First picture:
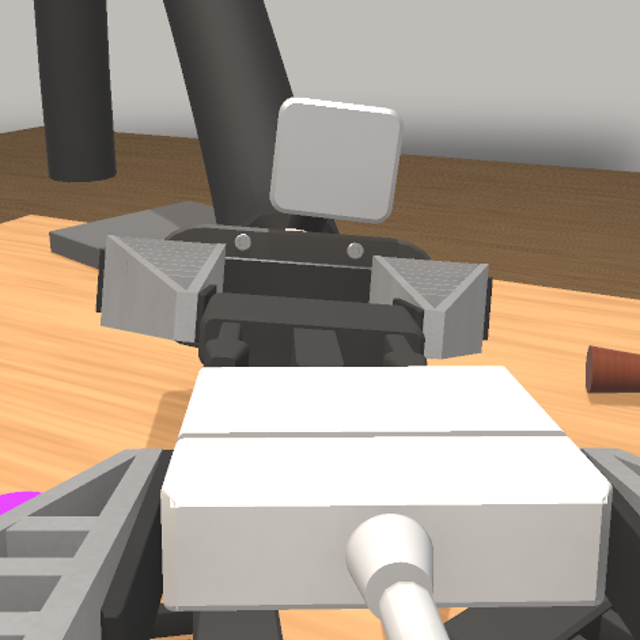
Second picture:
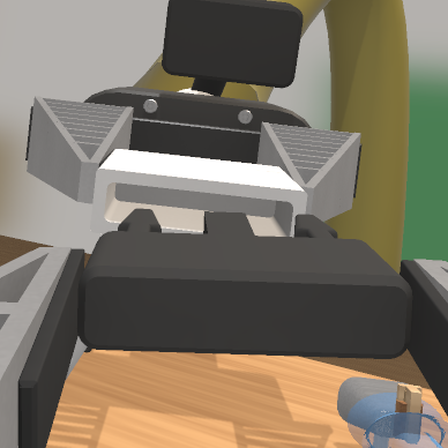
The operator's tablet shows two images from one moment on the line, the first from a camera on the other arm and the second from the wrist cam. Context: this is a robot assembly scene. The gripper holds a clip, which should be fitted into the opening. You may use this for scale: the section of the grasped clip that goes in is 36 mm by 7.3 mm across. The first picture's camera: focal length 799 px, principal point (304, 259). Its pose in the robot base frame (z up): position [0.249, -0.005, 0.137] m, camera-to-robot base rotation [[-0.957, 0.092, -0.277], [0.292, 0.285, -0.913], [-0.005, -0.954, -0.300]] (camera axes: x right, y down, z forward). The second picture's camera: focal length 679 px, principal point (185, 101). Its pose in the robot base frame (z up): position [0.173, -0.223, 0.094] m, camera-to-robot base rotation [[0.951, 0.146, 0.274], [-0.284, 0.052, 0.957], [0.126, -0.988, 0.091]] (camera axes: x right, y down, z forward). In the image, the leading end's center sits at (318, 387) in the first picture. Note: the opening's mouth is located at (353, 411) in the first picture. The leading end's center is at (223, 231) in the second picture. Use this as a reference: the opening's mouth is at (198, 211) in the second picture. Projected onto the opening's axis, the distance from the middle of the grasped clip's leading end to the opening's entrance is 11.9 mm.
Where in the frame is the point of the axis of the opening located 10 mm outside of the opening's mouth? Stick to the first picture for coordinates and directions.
(347, 387)
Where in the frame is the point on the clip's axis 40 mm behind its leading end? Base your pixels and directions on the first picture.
(308, 323)
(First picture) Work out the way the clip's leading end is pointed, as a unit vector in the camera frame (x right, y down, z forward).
[0.03, 0.16, -0.99]
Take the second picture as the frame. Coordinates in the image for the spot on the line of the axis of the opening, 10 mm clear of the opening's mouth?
(200, 223)
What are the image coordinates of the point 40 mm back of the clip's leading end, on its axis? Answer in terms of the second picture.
(245, 314)
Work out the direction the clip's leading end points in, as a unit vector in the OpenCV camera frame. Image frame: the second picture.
[-0.01, -0.05, 1.00]
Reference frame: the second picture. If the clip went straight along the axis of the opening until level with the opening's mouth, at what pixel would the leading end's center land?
(219, 217)
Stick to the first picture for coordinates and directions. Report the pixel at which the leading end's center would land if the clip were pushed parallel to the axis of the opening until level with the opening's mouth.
(322, 416)
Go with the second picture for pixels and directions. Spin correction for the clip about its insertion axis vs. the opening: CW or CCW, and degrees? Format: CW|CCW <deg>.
CW 4
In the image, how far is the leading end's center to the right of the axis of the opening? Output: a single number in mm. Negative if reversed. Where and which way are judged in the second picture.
4
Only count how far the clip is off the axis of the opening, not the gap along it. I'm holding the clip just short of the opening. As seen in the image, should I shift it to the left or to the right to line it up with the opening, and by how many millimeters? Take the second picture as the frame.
To the left, 4 mm
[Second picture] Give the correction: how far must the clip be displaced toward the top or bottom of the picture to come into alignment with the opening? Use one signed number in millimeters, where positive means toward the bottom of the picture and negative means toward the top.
-1 mm
